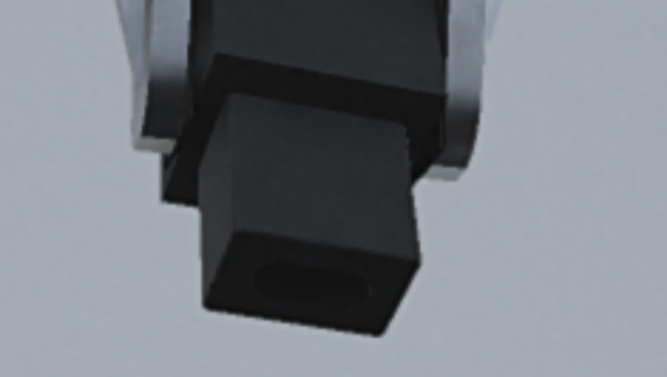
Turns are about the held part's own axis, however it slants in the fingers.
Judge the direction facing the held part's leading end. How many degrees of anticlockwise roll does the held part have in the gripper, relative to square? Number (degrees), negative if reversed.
-6
